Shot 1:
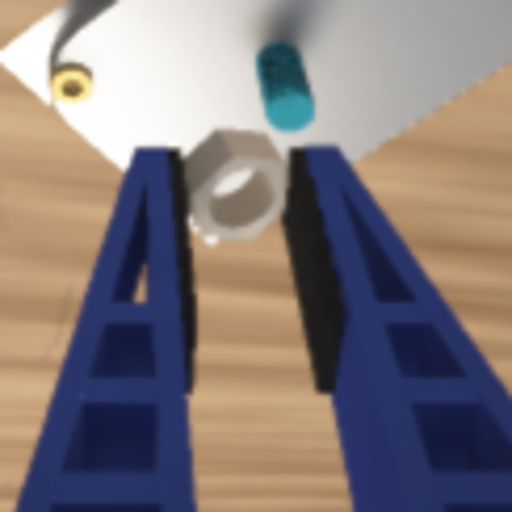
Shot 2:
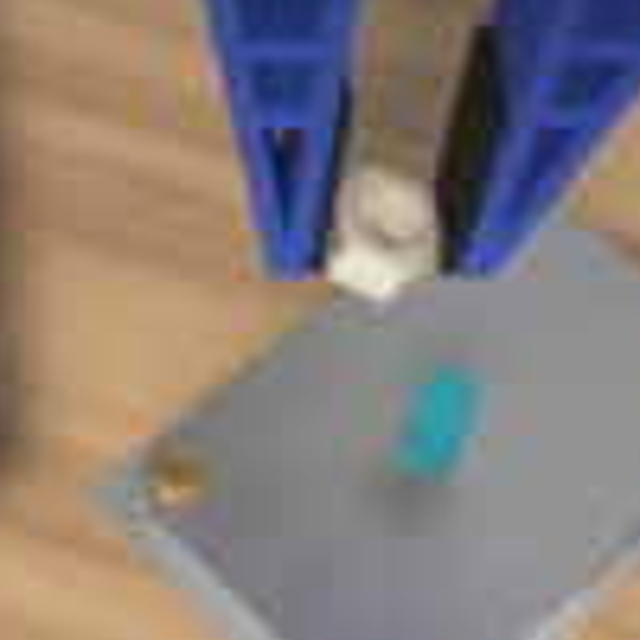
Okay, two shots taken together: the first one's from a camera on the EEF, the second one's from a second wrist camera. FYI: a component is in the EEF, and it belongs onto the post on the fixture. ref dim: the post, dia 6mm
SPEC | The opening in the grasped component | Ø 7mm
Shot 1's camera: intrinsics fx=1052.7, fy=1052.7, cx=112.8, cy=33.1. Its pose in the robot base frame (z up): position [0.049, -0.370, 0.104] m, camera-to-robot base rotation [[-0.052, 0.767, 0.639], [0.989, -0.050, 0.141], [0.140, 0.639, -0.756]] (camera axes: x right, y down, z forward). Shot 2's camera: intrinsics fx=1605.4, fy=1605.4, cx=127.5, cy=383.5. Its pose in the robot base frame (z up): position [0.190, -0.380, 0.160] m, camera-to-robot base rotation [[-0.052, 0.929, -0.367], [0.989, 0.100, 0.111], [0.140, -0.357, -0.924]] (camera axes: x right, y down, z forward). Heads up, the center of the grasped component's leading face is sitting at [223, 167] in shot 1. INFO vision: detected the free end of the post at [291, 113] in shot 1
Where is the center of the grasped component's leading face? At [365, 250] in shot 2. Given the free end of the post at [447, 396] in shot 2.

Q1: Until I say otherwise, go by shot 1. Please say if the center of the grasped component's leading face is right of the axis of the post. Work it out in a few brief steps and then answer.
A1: Leading end at [223, 167], post at [291, 113]
Gap along the axis ≈ 16.8 mm
Pushed straight on, it lands at [210, 74]
Its miss has a component of 71.7 px left
Scale that way ≈ 8.78 px/mm
Offset = 71.7 / 8.78 = 8.2 mm
Answer: no
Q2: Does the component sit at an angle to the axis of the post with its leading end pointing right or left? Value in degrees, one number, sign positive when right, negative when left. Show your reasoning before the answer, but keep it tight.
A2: Leading end at [223, 167]
10 mm back along its center line: [262, 232]
If it were straight, that would be at [233, 236]
The difference has a component of 29.1 px right
At about 10.94 px/mm, that's 29.1 / 10.94 = 2.7 mm
Its tail end leans asin(2.7 / 10) = 16° that way, so its leading end points left
Answer: -16
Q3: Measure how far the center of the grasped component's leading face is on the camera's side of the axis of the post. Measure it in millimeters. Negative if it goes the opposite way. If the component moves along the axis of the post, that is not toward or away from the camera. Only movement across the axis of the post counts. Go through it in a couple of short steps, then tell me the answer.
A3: Shot 1: leading end at [223, 167], post at [291, 113]
Shot 2: leading end at [365, 250], post at [447, 396]
Let g be the gap along the axis, d the offset away from shot 1's camera, and s the offset to the right in shot 1
s ≈ -8.2 mm
In shot 1 it looks 3.7 mm out along the axis: 0.6 g + 0.8 d + 0.04 s = 3.7
In shot 2 it looks 10.0 mm out along the axis: 0.52 g - 0.7 d + 0.49 s = 10.0
Solving: g = 16.8 mm, d = -7.6 mm
Answer: 7.6
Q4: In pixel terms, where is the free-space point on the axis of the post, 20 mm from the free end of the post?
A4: [320, 230]
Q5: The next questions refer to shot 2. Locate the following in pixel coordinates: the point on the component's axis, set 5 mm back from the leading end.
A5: [388, 218]
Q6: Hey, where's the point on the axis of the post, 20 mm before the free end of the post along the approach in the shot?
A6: [487, 280]
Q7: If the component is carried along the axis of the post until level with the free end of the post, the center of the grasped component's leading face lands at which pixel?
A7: [344, 348]
